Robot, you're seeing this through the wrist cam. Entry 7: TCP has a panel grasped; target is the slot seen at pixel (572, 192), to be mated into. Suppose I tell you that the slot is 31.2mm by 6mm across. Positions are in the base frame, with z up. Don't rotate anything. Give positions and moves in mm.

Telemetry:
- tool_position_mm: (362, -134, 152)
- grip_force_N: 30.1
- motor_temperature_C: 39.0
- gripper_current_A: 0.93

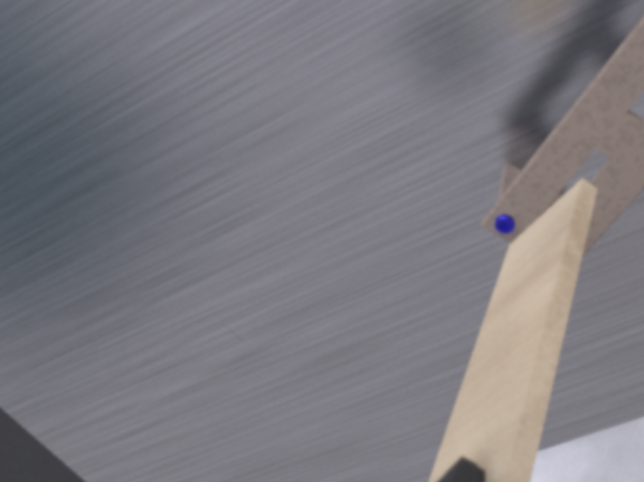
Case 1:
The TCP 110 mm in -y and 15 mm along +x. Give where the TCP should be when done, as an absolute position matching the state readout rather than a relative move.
(377, -244, 152)
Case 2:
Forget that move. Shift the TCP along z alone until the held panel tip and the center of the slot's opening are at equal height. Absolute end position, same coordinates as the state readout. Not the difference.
(362, -134, 110)
